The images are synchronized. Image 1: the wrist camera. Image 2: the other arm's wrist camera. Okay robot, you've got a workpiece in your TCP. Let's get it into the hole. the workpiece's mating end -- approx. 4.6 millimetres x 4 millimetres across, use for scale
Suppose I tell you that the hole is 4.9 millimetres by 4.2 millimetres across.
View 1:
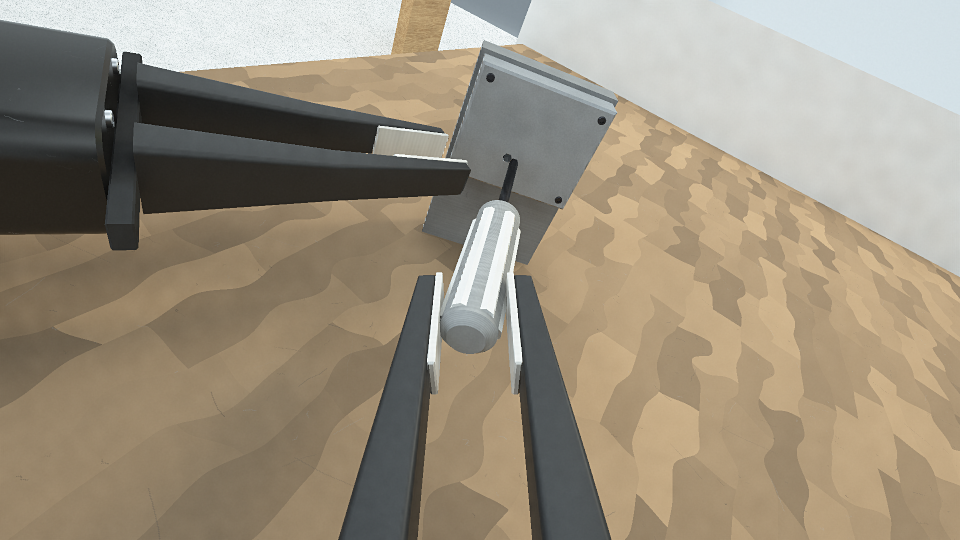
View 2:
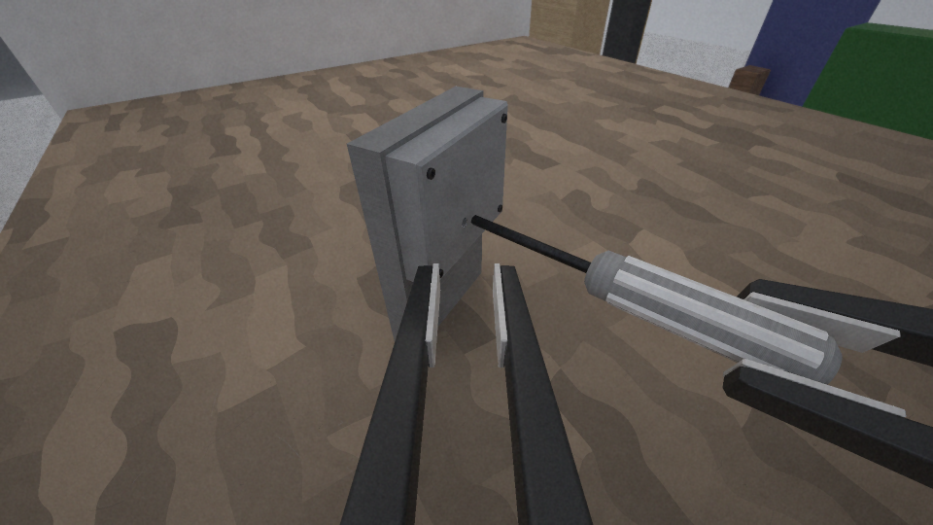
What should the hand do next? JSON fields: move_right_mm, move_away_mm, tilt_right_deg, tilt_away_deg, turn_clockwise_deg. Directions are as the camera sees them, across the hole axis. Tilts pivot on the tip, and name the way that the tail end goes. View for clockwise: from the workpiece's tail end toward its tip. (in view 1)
{"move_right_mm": -3.5, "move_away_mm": -1.3, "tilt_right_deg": 7, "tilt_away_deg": 3, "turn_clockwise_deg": 3}
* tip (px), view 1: [514, 162]
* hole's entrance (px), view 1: [507, 158]
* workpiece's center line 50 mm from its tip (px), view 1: [501, 209]
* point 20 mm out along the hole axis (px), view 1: [507, 176]
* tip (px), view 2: [473, 219]
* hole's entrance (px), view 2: [464, 222]
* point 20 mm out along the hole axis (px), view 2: [505, 235]
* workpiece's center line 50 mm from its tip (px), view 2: [578, 263]
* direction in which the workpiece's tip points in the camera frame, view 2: [-0.79, -0.39, 0.46]
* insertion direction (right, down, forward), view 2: [-0.86, -0.32, 0.39]
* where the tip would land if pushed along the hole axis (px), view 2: [468, 217]
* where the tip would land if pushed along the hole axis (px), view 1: [514, 160]

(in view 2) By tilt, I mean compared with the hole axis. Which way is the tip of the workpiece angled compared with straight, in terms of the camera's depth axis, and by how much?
Away from the camera, 5°

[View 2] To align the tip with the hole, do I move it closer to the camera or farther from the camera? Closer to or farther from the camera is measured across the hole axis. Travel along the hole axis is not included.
closer

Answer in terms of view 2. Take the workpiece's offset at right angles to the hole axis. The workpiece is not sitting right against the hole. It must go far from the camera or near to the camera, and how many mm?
Near to the camera, by 2.8 mm.
